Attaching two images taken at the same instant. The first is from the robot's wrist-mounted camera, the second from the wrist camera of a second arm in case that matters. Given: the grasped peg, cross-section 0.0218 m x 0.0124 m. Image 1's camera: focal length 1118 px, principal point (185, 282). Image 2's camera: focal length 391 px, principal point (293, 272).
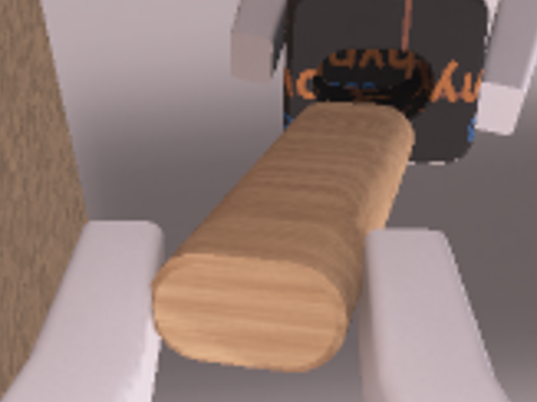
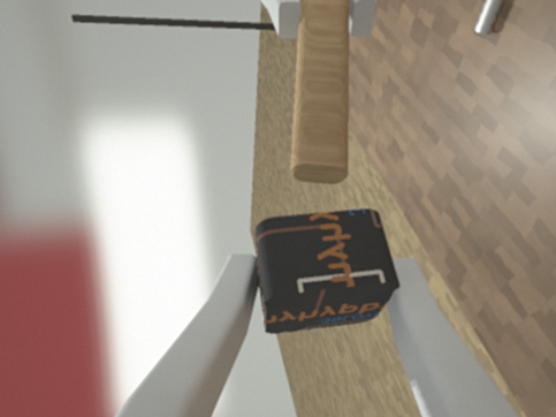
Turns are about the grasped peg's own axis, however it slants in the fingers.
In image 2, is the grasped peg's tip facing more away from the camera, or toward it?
Toward
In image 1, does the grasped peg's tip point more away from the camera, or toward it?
Away
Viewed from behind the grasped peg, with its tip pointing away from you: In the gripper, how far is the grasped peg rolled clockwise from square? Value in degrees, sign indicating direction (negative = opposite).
1
